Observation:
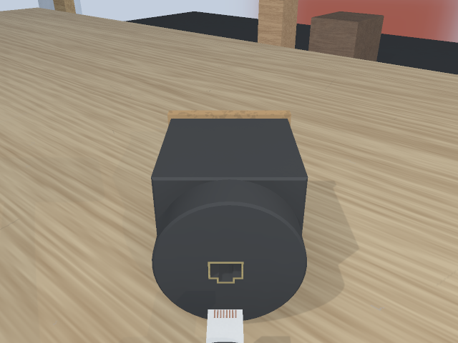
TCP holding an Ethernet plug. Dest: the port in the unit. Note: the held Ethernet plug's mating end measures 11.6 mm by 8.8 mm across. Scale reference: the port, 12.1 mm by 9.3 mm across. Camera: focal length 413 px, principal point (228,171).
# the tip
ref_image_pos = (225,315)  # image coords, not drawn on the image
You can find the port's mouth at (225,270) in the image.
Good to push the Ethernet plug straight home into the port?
Yes. It's lined up and straight, so guide it straight in.

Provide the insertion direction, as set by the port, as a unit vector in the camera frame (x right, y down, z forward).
[0.00, -0.47, 0.88]

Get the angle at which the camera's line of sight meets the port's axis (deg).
41.8 deg

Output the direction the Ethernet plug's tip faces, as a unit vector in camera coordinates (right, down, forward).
[0.00, -0.47, 0.88]

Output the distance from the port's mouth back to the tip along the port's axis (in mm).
22.3 mm

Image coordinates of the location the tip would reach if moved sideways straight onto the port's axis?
(225,315)
